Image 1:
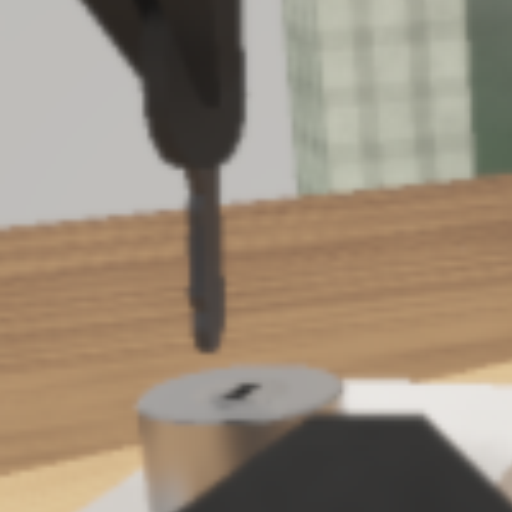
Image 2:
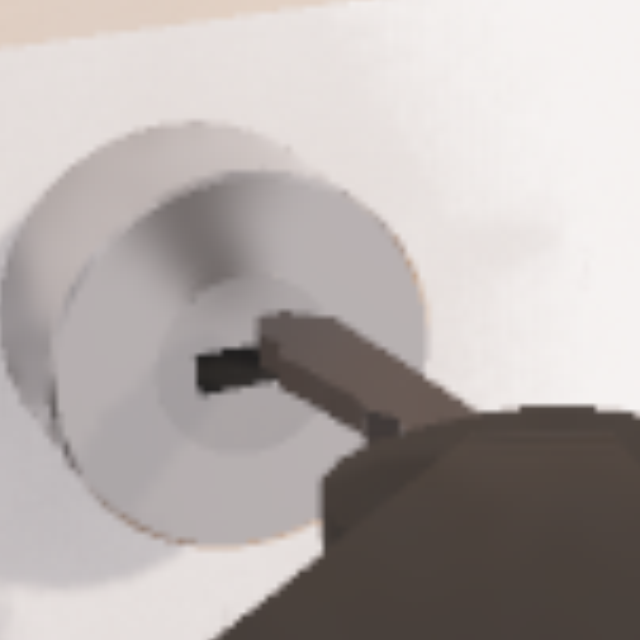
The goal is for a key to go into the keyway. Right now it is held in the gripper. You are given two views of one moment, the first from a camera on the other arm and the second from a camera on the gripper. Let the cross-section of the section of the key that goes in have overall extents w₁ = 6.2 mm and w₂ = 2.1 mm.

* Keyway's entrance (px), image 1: (241, 391)
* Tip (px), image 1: (207, 351)
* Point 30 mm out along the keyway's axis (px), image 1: (218, 150)
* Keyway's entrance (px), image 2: (247, 365)
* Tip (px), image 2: (270, 330)
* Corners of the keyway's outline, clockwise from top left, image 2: (194, 355), (296, 335), (299, 375), (198, 396)
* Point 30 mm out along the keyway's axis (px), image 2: (423, 538)
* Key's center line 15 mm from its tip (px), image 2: (379, 405)
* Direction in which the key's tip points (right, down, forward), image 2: [-0.53, -0.31, 0.79]
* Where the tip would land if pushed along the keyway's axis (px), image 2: (244, 306)
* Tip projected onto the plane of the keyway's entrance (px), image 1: (211, 390)
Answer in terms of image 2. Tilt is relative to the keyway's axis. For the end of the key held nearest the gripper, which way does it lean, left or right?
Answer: right
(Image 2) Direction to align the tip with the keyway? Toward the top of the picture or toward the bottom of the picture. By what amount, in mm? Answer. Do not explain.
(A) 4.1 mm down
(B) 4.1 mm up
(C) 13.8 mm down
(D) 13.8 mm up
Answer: A
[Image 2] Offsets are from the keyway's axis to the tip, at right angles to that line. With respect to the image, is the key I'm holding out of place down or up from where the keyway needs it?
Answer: up
